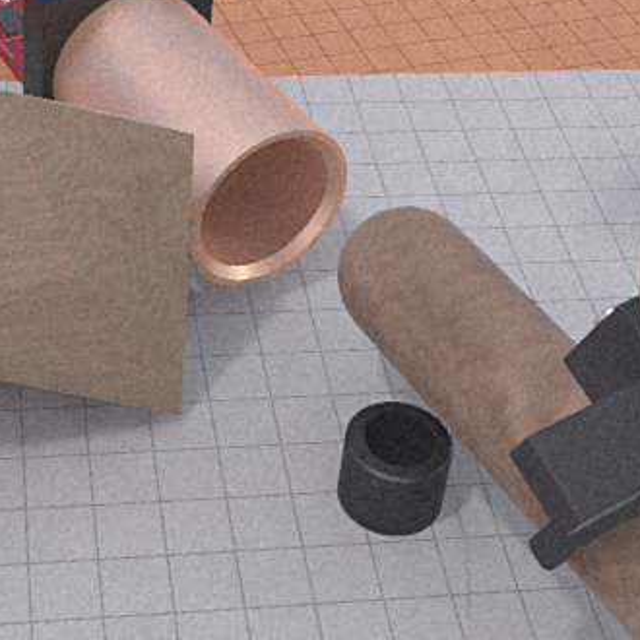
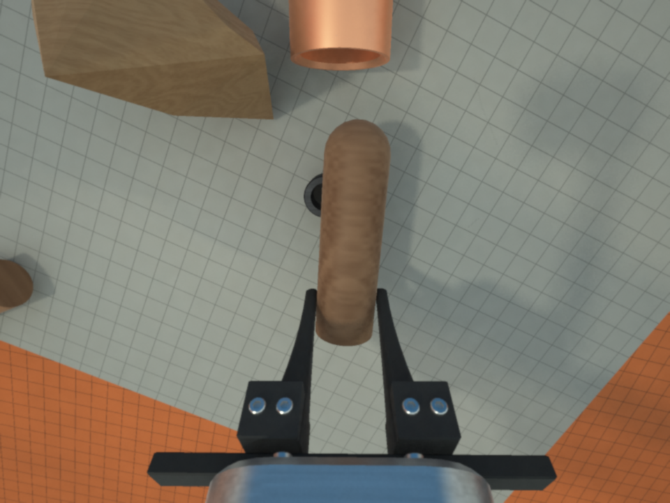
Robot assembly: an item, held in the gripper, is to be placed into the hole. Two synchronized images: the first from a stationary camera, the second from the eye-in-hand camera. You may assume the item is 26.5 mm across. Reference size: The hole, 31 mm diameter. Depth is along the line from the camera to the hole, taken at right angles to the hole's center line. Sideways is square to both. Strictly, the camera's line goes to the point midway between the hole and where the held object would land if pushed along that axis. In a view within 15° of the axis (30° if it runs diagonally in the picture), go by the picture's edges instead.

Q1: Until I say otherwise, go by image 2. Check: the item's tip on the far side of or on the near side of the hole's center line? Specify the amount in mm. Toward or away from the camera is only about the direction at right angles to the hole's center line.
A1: Near side, 6 mm

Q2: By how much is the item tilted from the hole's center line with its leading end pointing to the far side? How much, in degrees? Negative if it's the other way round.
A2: 1

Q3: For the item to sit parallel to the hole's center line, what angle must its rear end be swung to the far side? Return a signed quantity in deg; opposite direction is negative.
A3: 1
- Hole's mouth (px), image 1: (270,209)
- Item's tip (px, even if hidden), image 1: (369,236)
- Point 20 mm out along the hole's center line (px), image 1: (327,268)
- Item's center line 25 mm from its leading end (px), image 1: (445,316)
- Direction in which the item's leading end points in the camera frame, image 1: [-0.48, -0.51, 0.71]
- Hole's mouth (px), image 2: (340,60)
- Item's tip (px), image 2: (359,119)
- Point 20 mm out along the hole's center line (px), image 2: (339,116)
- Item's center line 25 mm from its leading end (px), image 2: (354,185)
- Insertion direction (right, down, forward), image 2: [0.01, -0.95, -0.30]
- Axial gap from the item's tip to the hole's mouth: 22 mm
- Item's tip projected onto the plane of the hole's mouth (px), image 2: (361,56)
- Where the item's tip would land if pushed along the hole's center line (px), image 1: (305,174)
